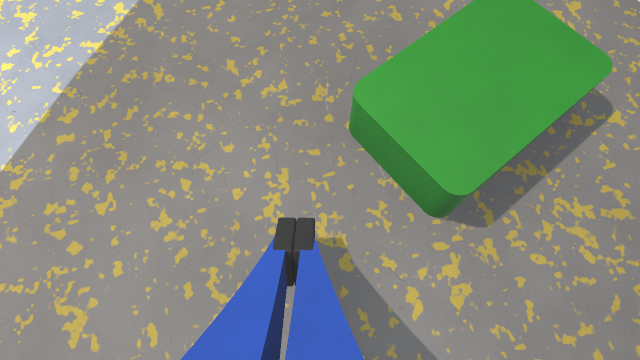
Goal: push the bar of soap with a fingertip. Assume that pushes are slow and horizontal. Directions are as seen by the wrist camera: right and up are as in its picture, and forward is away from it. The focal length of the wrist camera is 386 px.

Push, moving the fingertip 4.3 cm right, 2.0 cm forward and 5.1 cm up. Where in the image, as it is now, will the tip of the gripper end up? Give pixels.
(401, 109)

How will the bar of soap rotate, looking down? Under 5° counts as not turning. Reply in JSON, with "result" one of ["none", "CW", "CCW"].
{"result": "CW"}
